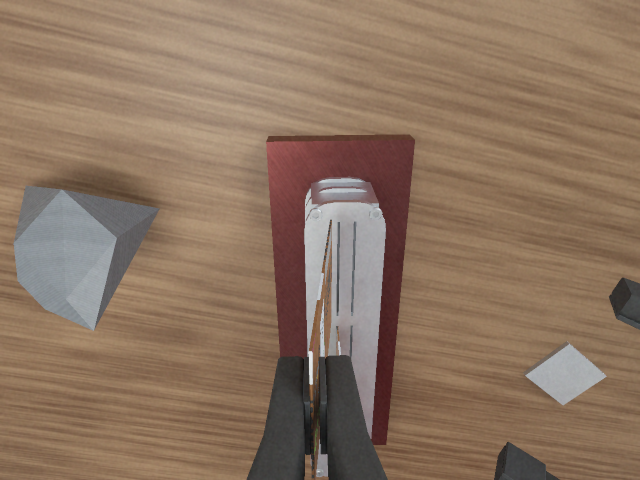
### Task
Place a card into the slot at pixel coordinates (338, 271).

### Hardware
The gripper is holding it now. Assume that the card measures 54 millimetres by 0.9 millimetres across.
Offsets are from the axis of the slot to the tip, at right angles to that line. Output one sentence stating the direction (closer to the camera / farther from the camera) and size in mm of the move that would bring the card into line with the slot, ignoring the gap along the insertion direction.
Move it 6.9 mm farther from the camera.

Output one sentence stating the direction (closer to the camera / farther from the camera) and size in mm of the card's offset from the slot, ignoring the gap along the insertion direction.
The card is 6.9 mm closer to the camera.

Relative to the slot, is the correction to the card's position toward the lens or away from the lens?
Away from the lens

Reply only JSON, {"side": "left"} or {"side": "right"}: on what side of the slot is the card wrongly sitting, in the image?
{"side": "left"}

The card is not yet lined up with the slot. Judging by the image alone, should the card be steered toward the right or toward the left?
Toward the right

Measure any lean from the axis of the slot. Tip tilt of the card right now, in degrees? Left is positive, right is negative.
-6°

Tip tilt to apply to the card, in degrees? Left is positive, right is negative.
+6°

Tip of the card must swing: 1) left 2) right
1
